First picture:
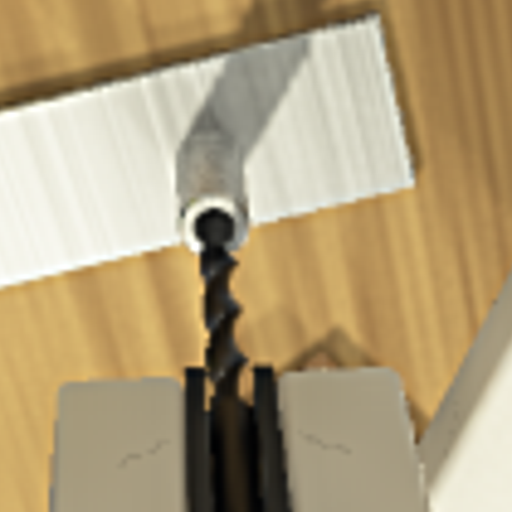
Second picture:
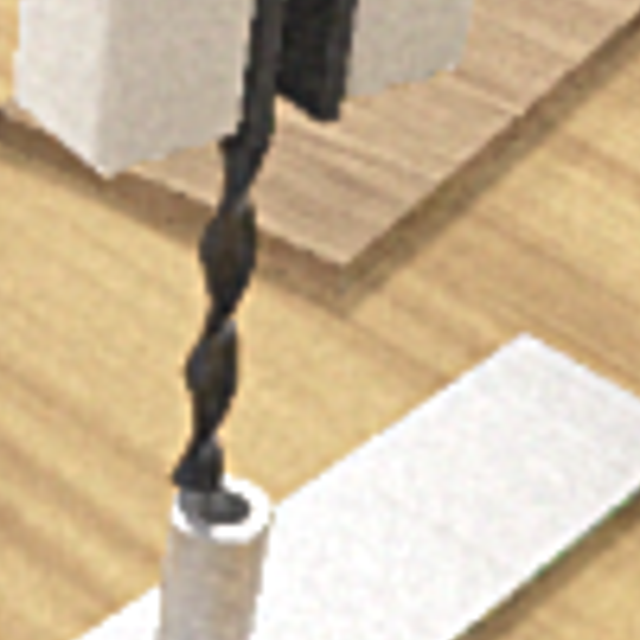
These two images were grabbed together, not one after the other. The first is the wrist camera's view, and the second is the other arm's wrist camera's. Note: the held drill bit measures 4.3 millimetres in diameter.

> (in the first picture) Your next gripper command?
Move the held drill bit 3.2 mm nearer to the camera. Then guide it straight in.
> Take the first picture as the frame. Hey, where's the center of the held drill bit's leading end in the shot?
x=218, y=254
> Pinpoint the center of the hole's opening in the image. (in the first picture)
x=214, y=227
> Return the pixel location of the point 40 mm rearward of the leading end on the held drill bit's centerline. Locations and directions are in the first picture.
x=233, y=445
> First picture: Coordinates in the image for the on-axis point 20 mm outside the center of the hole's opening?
x=221, y=313
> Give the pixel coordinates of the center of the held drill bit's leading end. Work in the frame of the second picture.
x=196, y=483
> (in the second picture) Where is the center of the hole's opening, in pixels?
x=223, y=507
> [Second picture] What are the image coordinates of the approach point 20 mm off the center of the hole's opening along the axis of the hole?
x=254, y=292
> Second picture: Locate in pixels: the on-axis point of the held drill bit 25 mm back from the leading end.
x=232, y=211
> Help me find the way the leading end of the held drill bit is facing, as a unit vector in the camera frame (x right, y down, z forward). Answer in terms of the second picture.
[-0.02, 0.81, 0.59]
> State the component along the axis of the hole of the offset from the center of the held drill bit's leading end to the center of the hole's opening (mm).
0.1 mm
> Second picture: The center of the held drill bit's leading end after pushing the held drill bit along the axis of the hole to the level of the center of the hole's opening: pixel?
x=196, y=484
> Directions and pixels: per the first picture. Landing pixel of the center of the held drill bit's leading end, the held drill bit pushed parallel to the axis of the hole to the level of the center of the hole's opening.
x=218, y=253
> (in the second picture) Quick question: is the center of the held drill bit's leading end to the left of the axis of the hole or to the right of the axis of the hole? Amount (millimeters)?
left, 2.3 mm
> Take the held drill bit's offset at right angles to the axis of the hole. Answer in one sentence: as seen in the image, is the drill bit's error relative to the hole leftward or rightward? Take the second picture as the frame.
Its error is leftward.
